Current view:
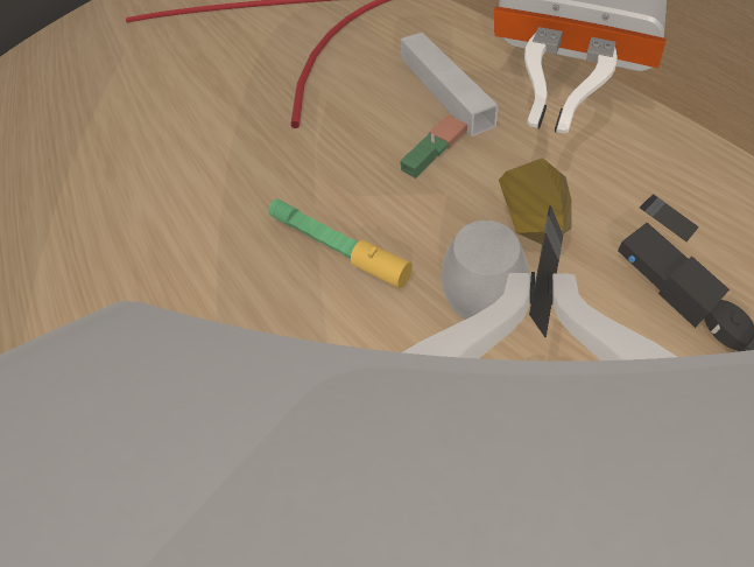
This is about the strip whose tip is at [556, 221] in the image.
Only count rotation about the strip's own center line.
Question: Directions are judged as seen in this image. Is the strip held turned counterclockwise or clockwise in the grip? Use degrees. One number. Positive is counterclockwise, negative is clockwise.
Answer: 16
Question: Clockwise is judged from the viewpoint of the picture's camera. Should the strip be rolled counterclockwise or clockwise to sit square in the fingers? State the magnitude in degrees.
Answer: 16° clockwise
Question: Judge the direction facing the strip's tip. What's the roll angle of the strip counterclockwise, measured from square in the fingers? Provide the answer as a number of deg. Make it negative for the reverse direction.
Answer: -16
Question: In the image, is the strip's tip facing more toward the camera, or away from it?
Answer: Away
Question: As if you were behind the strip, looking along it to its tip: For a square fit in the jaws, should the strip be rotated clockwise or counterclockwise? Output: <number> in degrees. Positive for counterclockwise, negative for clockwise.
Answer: -16
